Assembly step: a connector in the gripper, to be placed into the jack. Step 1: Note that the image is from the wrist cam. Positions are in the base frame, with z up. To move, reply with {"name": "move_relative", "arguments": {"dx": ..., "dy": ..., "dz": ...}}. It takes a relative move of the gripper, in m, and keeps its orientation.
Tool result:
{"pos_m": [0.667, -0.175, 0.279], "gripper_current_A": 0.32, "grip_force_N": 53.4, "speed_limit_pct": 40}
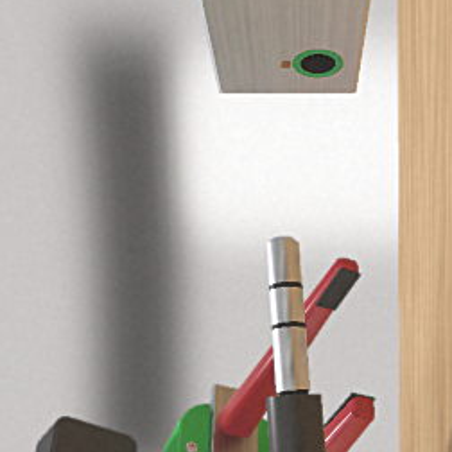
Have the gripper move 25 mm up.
{"name": "move_relative", "arguments": {"dx": 0.000, "dy": 0.000, "dz": 0.025}}

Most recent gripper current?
0.32 A
